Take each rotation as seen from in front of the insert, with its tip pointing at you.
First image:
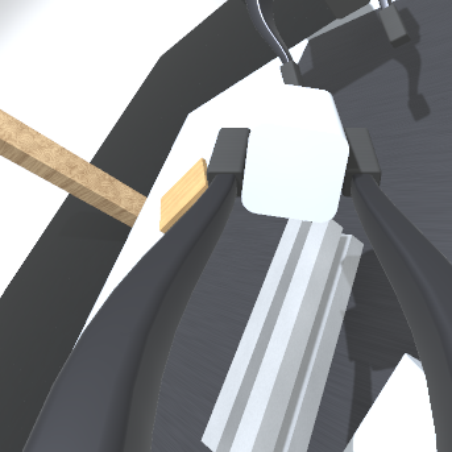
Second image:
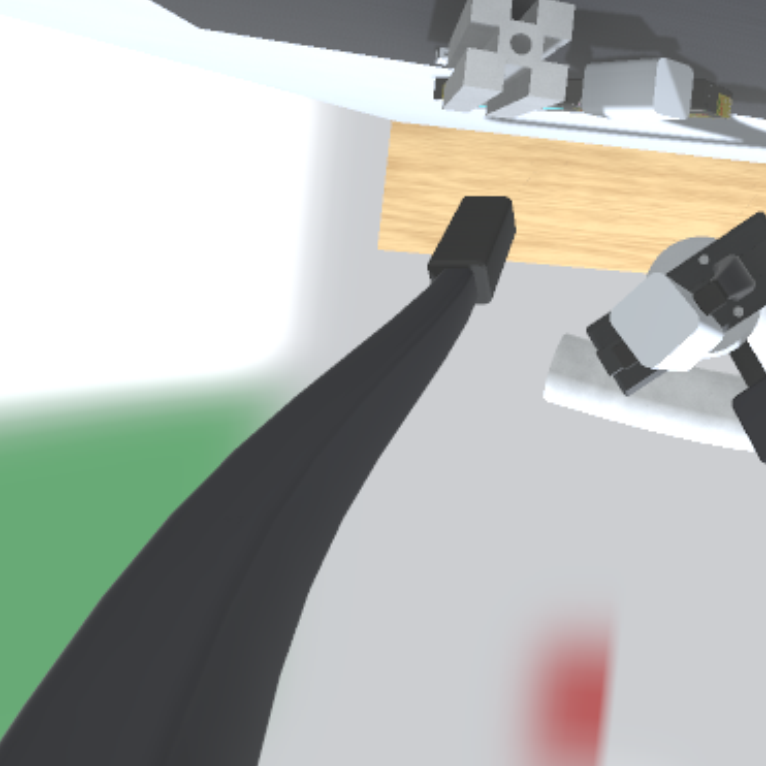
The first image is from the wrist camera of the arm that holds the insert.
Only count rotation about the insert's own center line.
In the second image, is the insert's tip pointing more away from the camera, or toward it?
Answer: Toward
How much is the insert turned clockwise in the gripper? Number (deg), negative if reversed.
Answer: -9
